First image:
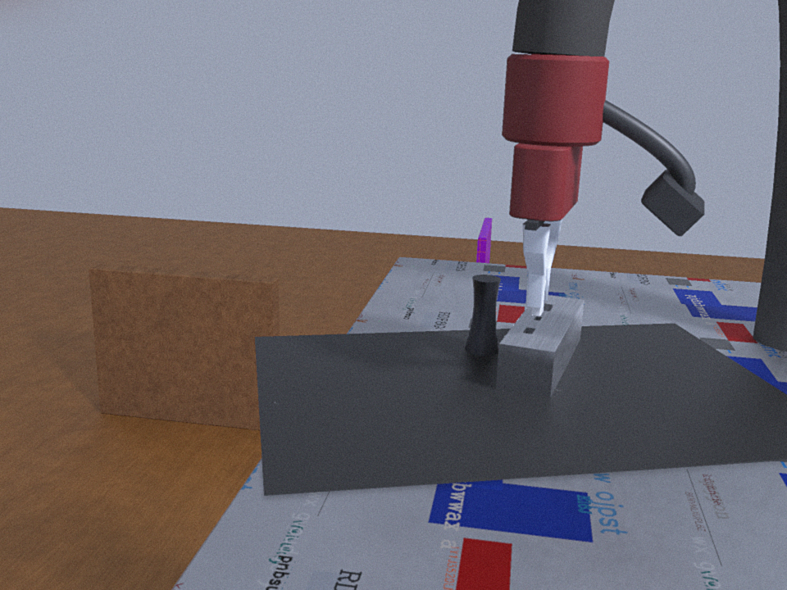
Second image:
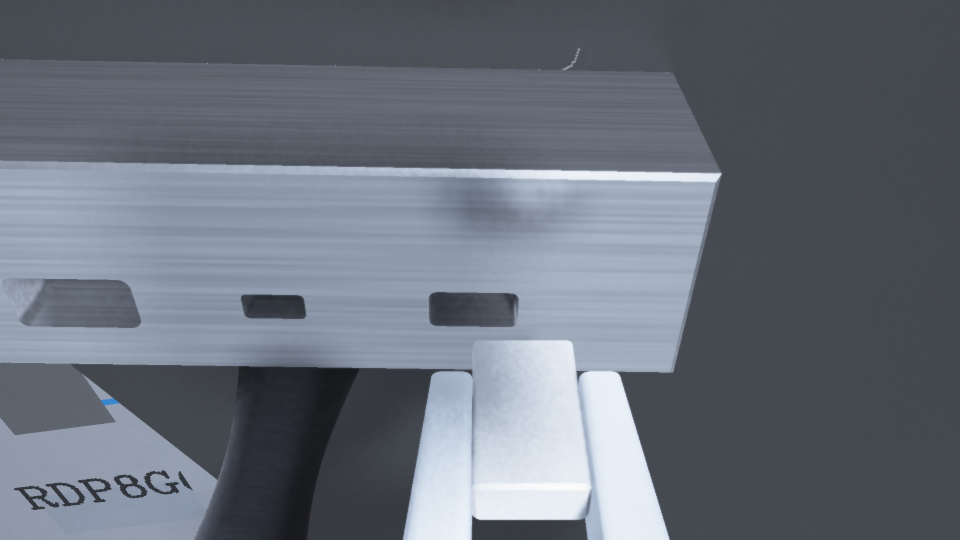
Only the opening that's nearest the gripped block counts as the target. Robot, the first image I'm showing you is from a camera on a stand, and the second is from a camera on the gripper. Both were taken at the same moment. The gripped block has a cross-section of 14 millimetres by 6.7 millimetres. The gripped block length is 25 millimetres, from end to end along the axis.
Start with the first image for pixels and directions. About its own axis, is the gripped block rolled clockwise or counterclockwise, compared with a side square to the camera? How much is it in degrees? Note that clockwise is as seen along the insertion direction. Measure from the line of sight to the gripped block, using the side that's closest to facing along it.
clockwise, 9 degrees
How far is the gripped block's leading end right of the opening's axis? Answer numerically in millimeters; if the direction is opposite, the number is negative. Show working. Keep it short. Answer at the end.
Leading end at [537, 313], opening at [529, 330]
Gap along the axis ≈ 17.1 mm
Pushed straight in, it lands at [535, 334]
Its miss has a component of 6.6 px right
Scale that way ≈ 1.33 px/mm
Offset = 6.6 / 1.33 = 5.0 mm
Answer: 5.0
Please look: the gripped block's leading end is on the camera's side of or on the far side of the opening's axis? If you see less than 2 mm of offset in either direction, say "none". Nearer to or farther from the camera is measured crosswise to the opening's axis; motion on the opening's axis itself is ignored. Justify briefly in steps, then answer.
The first image: leading end at [537, 313], opening at [529, 330]
The second image: leading end at [521, 355], opening at [473, 309]
Let g be the gap along the axis, d the offset away from the first image's camera, and s the offset to the right in the first image
s ≈ 4.9 mm
In the first image it looks 13.6 mm out along the axis: 0.95 g + 0.32 d = 13.6
In the second image it looks 7.0 mm across the axis (right is positive): -0.99 d - 0.17 s = 7.0
Solving: g = 17.0 mm, d = -7.9 mm
Answer: camera's side
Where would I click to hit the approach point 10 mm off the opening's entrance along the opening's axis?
[530, 318]
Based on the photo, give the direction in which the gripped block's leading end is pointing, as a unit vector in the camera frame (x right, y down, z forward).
[-0.03, 0.96, 0.29]
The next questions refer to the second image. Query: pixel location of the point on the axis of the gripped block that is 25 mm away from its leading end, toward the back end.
[531, 504]
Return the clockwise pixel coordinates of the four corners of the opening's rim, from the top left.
[428, 291], [519, 293], [516, 327], [429, 325]
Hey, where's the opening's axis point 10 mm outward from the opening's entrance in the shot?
[473, 352]
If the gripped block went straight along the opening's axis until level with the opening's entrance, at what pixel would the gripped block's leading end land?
[517, 280]
